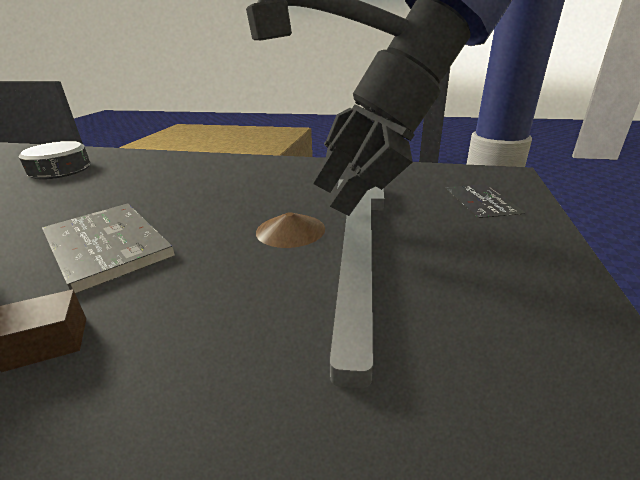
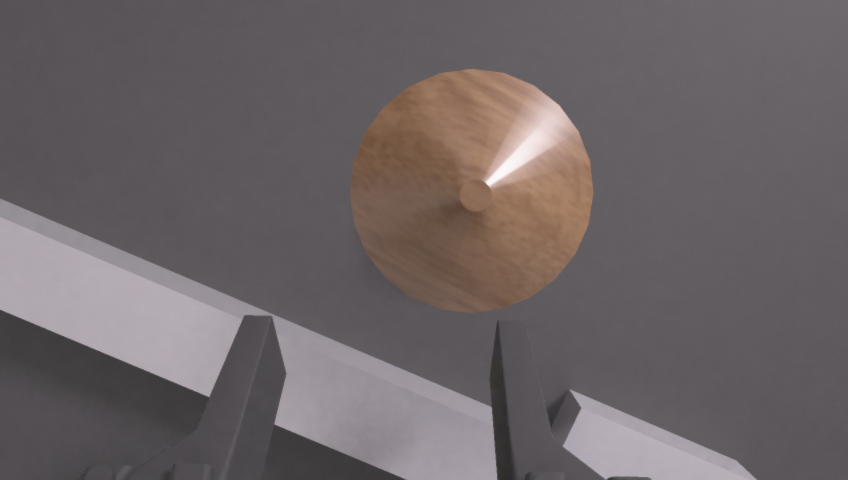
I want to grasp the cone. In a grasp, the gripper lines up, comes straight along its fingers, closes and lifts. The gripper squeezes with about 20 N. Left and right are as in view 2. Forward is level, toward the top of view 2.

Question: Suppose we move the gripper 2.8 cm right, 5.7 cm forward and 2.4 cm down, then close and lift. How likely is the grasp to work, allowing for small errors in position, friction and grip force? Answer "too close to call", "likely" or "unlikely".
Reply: unlikely
